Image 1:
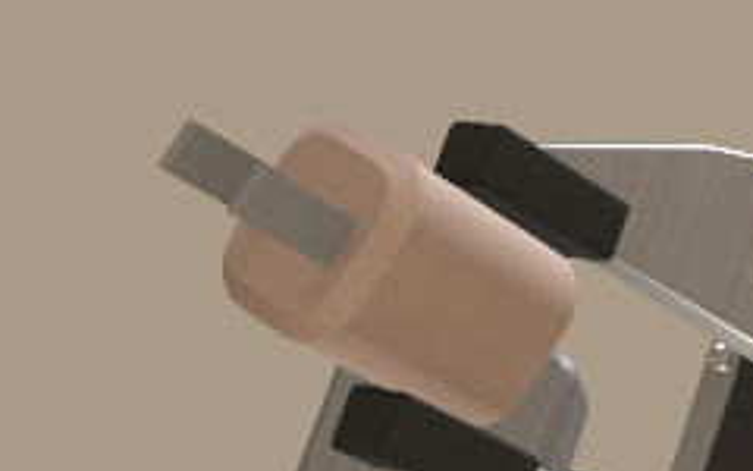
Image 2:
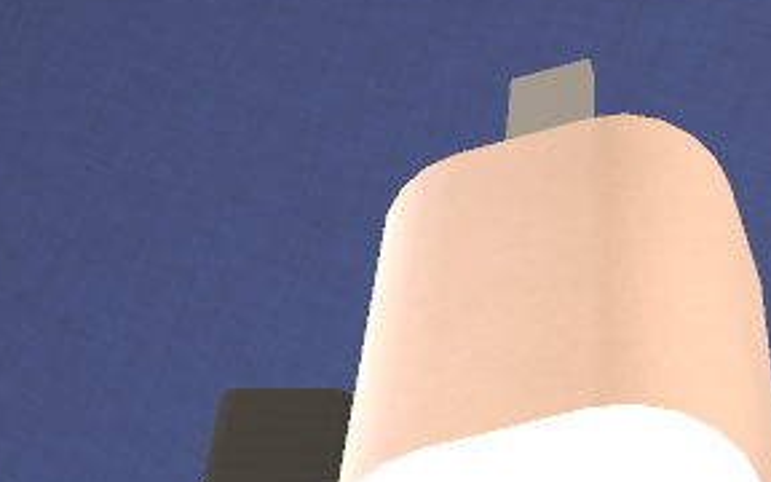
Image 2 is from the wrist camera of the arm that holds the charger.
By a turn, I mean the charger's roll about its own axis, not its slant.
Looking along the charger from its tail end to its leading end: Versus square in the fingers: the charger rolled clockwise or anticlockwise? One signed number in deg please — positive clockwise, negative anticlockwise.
-16.6
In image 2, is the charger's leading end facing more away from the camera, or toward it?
away
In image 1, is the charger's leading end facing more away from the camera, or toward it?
toward
